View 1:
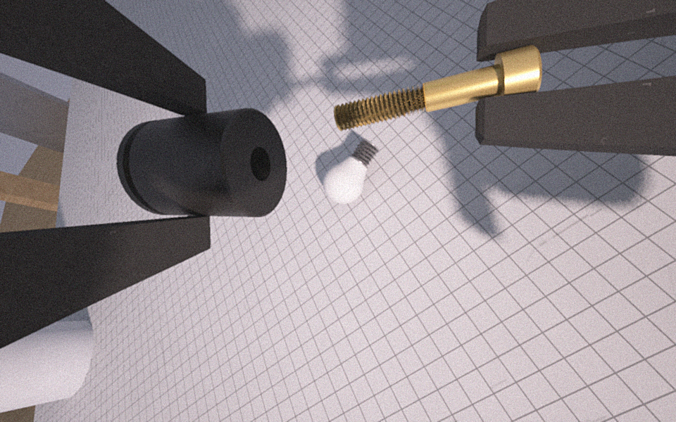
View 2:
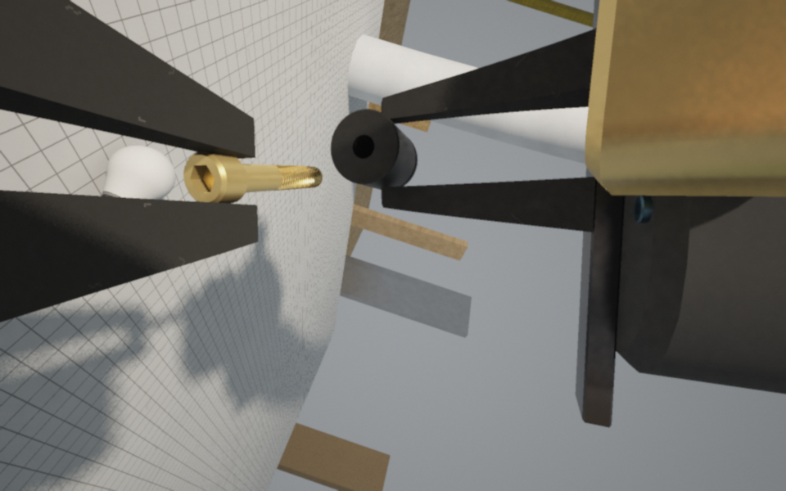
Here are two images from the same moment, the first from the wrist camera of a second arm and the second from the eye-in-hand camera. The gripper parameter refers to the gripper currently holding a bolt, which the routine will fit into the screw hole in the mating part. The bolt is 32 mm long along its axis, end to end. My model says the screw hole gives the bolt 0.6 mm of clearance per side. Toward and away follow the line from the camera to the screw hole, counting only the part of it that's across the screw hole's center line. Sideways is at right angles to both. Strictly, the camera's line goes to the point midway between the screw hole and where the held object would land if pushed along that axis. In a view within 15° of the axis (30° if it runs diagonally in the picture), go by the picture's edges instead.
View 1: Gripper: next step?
Tilt the bolt's rear end 7° toward the bottom of the picture, pivoting on its leading end. Shift the bolt 7 mm toward the bottom of the picture and 10 mm toward the viewer. Then slide it straight in.

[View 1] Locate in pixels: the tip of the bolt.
(337,118)

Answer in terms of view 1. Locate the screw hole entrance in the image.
(261,164)

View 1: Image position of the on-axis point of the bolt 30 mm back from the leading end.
(518,75)

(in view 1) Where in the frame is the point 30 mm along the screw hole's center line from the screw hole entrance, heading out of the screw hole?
(436,154)

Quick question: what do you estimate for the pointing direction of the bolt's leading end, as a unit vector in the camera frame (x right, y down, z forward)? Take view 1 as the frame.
[-0.93, 0.11, 0.34]

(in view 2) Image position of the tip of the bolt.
(313,177)

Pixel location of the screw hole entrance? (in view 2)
(363,146)

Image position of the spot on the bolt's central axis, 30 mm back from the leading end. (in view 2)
(213,178)

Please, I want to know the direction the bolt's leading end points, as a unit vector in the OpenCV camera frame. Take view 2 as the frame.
[0.28, -0.20, 0.94]

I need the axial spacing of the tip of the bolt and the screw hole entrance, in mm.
12 mm

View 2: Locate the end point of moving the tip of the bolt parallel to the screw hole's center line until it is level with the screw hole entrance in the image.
(336,182)

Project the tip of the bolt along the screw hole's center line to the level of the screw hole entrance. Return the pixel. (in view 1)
(283,124)
